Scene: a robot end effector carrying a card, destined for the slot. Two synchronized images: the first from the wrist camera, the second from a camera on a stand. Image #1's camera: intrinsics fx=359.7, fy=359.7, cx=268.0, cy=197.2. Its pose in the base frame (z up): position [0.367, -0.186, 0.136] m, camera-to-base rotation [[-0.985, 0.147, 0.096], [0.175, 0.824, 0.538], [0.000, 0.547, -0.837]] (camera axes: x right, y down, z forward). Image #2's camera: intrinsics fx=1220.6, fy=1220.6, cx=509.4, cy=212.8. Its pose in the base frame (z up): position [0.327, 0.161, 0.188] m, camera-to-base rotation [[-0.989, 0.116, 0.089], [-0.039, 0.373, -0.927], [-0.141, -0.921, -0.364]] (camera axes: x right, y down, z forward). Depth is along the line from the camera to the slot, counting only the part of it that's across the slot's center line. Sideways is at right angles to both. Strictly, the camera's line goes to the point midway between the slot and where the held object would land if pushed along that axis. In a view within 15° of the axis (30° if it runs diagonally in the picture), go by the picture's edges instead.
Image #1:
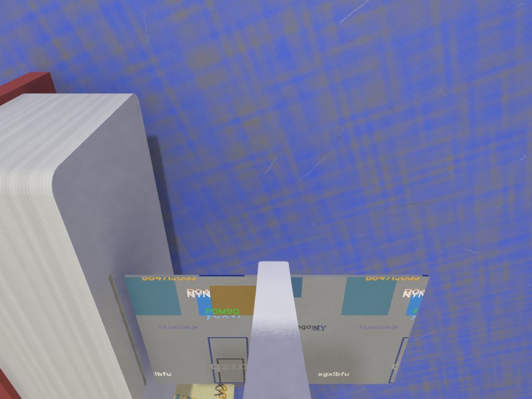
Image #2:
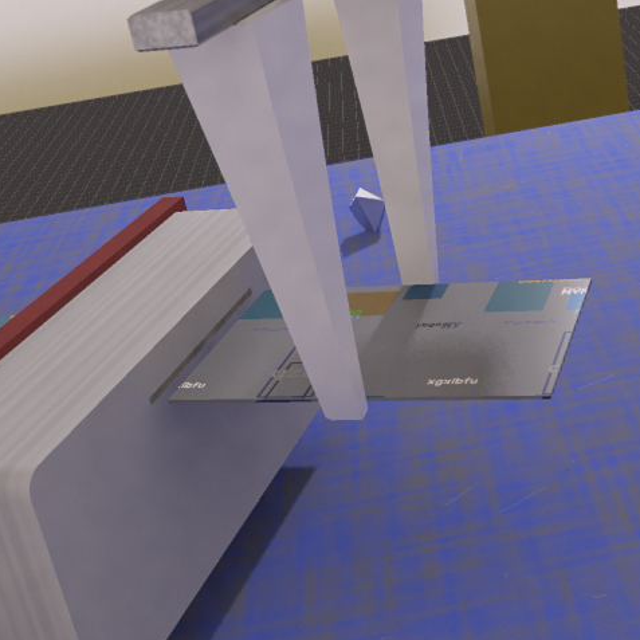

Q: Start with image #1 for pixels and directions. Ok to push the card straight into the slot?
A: Yes. It's lined up and straight, so guide it straight in.
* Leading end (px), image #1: (142, 336)
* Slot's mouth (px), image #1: (130, 336)
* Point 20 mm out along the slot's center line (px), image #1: (192, 336)
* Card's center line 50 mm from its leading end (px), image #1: (297, 336)
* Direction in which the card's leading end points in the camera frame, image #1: [-1.00, 0.00, 0.00]
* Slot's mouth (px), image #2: (205, 341)
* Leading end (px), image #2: (219, 342)
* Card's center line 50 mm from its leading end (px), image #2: (418, 337)
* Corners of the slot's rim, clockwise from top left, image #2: (249, 287), (251, 294), (152, 405), (150, 397)
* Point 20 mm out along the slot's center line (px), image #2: (282, 339)
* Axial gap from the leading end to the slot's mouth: 3.8 mm
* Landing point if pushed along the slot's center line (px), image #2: (205, 342)
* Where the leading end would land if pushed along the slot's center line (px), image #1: (130, 336)
